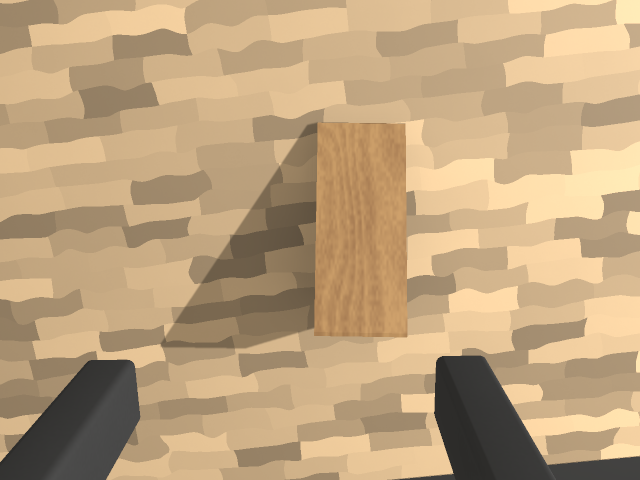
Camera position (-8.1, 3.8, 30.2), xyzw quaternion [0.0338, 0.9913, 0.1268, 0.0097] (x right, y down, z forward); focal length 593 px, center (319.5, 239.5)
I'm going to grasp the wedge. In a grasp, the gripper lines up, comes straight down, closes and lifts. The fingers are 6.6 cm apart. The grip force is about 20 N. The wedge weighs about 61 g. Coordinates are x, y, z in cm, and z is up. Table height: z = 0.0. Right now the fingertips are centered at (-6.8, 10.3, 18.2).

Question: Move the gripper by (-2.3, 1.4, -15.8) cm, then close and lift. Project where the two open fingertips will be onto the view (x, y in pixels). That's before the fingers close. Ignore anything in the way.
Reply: (288, 251) and (424, 249)

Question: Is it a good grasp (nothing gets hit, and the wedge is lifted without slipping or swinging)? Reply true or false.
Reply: true
